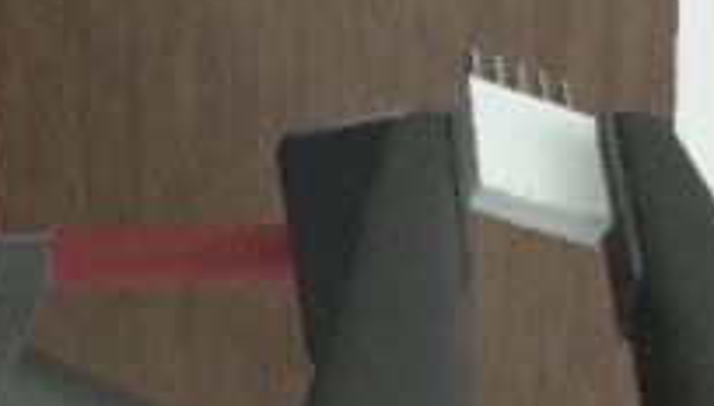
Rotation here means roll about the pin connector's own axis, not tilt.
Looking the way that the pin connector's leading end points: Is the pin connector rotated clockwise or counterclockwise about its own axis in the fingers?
clockwise
